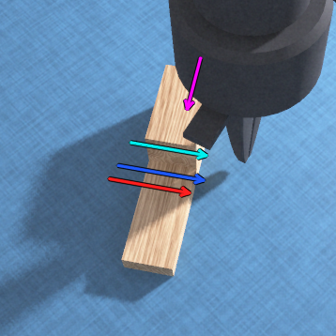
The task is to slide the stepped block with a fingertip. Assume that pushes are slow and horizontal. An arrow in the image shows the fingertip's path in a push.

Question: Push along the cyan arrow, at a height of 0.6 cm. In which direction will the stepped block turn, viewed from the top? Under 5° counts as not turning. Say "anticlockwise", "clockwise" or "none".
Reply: clockwise
